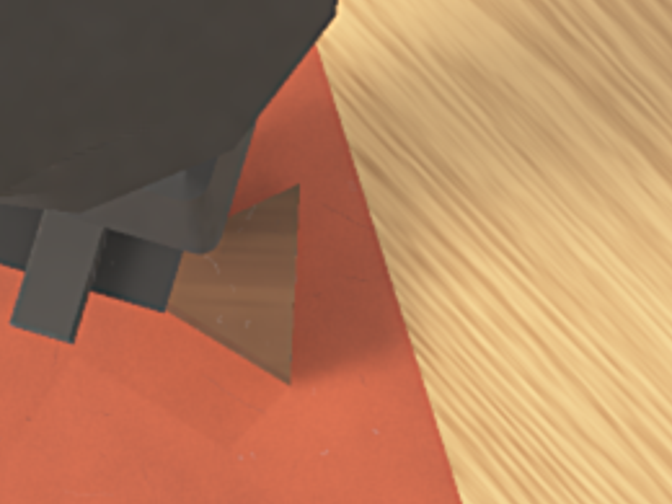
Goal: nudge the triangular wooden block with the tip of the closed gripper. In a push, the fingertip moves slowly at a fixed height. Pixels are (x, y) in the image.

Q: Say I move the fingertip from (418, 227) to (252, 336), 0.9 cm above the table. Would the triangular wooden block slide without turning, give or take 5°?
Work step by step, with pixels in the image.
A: In the image, it goes mostly left.
The center of mass is at (236, 284).
The push's line passes below the center of mass.
Pushing left, below the center of mass, turns it clockwise.
Answer: No
